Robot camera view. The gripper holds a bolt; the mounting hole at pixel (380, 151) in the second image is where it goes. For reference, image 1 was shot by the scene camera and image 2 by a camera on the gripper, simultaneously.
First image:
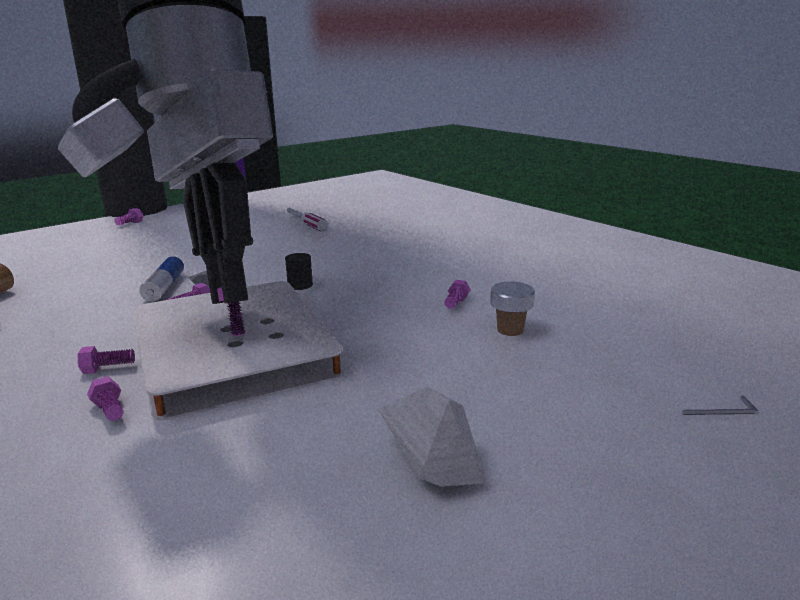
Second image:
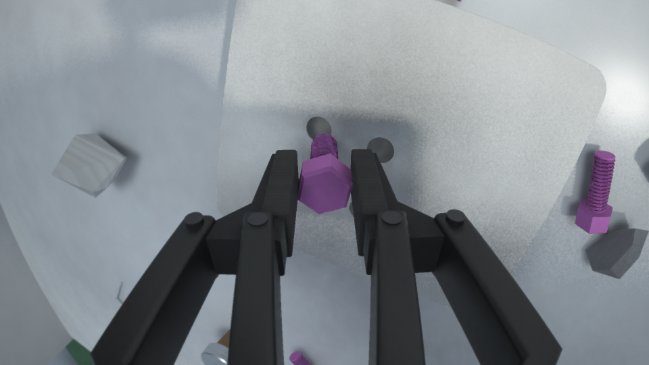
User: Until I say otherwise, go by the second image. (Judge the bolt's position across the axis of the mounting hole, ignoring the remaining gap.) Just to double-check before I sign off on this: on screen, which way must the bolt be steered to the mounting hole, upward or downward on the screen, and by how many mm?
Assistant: Downward, 1.0 mm
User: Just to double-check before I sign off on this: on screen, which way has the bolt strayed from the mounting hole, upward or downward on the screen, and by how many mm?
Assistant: Upward, 1.0 mm
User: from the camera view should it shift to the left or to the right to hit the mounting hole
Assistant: to the right
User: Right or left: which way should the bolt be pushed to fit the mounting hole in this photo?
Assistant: It should be pushed to the right.
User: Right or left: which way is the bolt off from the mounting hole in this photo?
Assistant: It's off to the left.
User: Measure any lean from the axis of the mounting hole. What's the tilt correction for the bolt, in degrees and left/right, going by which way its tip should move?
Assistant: 19.4° right
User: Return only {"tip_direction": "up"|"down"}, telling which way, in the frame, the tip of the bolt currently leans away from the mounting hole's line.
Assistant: {"tip_direction": "up"}
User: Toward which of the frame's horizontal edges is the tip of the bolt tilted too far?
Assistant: Toward the top edge
